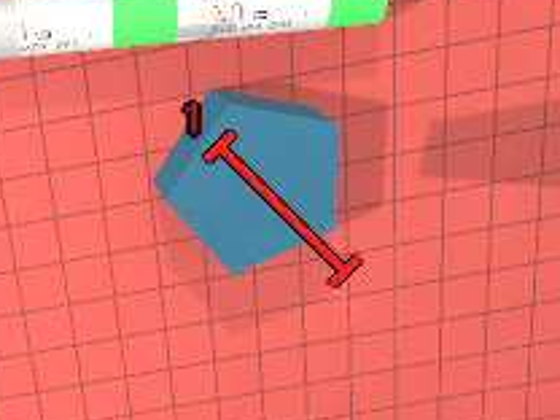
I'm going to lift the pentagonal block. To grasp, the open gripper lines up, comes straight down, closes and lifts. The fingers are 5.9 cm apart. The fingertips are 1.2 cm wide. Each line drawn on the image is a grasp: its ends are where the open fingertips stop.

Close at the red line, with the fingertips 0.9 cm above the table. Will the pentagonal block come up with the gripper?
No.
